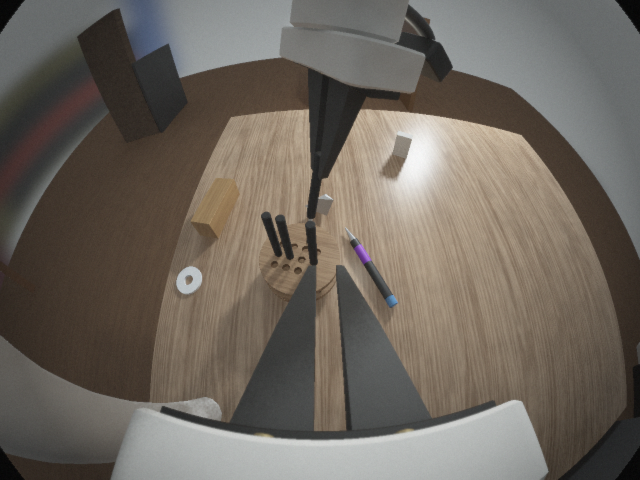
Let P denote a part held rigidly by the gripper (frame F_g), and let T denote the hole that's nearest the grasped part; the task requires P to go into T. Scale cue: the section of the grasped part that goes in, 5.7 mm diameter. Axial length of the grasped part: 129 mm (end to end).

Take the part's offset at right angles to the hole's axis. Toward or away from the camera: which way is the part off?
Away from the camera

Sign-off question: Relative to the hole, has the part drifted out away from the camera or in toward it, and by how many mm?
Out away from the camera, 4 mm

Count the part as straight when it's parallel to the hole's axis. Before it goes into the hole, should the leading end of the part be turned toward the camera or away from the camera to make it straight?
away

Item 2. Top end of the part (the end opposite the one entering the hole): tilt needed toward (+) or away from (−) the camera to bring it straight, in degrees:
6°

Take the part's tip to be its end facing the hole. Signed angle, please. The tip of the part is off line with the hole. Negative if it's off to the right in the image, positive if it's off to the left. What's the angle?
10°

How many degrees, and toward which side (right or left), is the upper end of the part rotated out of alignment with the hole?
10° to the right
